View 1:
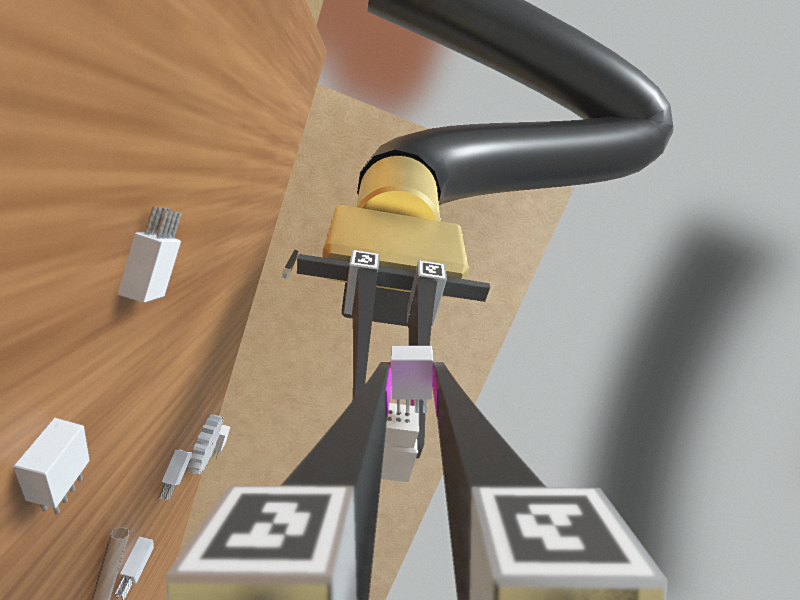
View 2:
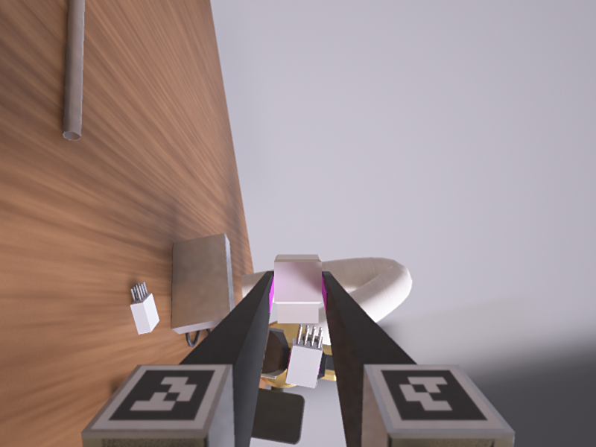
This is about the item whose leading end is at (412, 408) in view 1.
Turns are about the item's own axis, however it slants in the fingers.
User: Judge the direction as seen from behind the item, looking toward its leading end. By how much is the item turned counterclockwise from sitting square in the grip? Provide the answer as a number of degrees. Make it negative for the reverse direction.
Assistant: 0

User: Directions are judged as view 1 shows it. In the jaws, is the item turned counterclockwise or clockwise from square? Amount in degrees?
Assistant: 0°

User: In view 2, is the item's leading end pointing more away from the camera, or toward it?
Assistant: toward
